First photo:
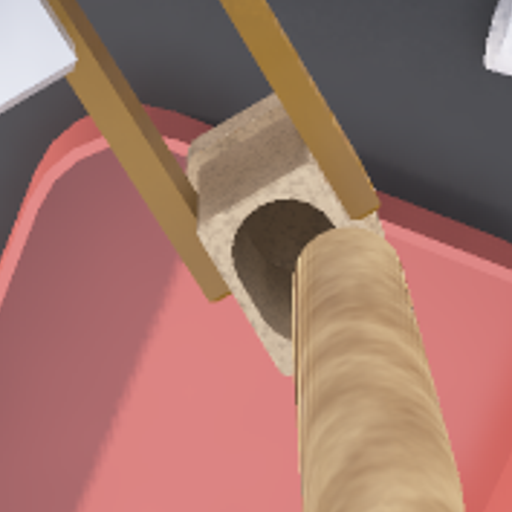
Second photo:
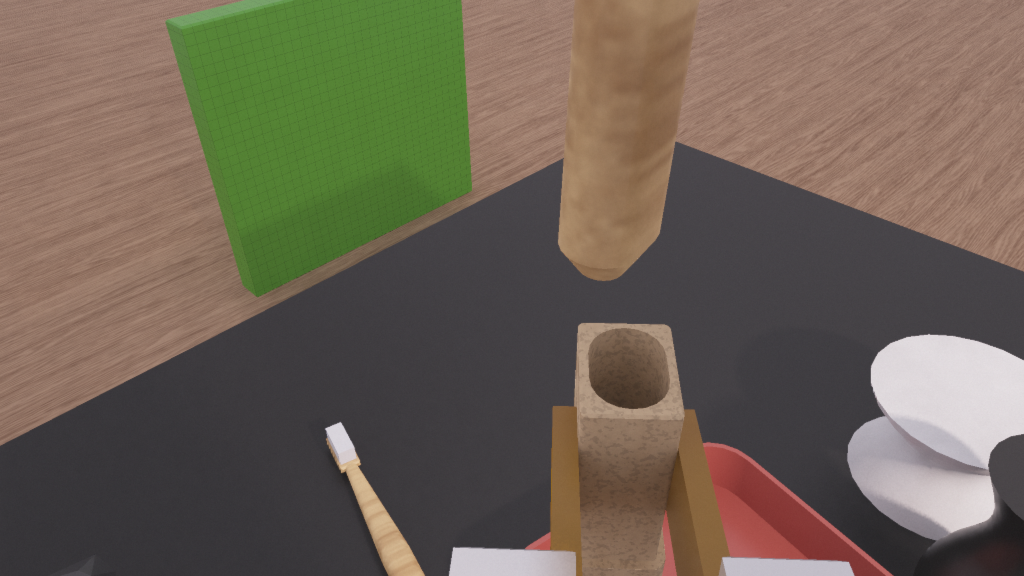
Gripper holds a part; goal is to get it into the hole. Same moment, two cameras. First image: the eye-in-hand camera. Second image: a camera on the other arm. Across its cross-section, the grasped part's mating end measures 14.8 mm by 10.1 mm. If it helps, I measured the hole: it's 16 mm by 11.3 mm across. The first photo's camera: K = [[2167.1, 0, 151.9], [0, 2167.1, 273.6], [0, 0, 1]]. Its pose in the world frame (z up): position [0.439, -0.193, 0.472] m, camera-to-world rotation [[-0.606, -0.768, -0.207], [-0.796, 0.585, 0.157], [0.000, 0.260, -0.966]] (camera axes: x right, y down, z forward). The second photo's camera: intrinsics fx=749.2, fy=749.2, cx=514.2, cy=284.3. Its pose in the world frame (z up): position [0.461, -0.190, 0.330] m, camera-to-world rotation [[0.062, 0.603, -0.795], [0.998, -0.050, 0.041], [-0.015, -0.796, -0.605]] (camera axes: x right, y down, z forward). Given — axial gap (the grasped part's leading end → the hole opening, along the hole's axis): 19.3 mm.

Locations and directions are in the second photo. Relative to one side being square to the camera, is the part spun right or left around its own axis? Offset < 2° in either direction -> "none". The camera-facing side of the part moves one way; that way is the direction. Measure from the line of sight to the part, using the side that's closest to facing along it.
Left
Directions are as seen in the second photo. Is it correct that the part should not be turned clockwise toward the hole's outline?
Yes
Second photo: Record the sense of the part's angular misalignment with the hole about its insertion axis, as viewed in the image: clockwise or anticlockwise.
clockwise
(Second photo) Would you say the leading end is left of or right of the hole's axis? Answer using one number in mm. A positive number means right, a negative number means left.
-4.3
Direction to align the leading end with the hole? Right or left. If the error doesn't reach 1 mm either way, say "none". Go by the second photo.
Right
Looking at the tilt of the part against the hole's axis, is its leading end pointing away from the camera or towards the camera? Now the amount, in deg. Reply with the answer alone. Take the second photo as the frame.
1° towards
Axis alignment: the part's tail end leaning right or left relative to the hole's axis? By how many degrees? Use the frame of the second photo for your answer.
2° right
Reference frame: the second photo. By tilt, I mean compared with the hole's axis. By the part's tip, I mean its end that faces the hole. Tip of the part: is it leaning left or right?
Left.
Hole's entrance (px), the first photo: (297, 271)
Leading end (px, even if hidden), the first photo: (345, 292)
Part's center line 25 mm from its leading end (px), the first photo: (357, 372)
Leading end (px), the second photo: (606, 260)
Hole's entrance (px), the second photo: (628, 366)
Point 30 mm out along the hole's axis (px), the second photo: (649, 188)
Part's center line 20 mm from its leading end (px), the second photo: (624, 115)
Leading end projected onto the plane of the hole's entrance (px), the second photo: (597, 366)
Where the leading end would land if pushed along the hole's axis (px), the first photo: (333, 249)
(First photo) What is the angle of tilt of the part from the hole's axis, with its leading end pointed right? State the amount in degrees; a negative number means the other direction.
1
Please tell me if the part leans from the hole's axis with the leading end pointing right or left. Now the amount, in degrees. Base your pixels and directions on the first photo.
1° right
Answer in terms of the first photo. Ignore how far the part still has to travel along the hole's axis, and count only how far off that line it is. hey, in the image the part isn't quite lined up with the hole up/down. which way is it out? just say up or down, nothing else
up
